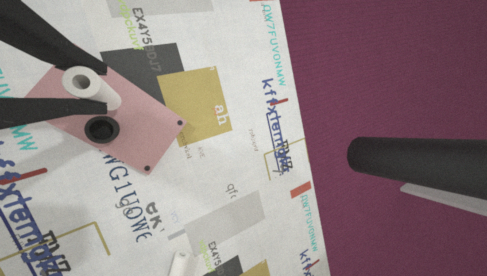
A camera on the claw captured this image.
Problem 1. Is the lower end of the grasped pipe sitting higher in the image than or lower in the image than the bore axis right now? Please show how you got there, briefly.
Tip at (110, 100), bore at (101, 129)
Gap along the axis ≈ 6.9 mm
Pushed straight in, it lands at (111, 101)
Its miss has a component of 28.9 px up in the image
Scale that way ≈ 1.19 px/mm
Offset = 28.9 / 1.19 = 24.3 mm
Final answer: Higher
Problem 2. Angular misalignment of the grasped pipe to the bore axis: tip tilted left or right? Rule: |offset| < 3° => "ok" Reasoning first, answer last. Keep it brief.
Tip at (110, 100)
50 mm back along its center line: (93, 89)
If it were straight, that would be at (97, 94)
The difference has a component of 3.7 px left
At about 2.03 px/mm, that's 3.7 / 2.03 = 1.8 mm
Its back end leans asin(1.8 / 50) = 2° that way, so its tip points right
Final answer: ok
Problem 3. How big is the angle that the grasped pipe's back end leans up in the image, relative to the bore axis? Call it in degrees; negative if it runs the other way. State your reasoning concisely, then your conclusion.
Tip at (110, 100)
50 mm back along its center line: (93, 89)
If it were straight, that would be at (97, 94)
The difference has a component of 5.1 px up in the image
At about 1.7 px/mm, that's 5.1 / 1.7 = 3.0 mm
Its back end leans asin(3.0 / 50) = 3° that way, so its tip points down in the image
Final answer: 3
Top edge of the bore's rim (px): (100, 119)
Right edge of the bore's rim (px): (113, 129)
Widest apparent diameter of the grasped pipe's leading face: 23 px
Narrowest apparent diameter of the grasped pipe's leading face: 19 px
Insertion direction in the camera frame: [-0.43, -0.09, 0.90]
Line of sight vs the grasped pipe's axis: 12°
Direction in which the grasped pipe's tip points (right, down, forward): [-0.40, -0.03, 0.92]
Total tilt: 4°
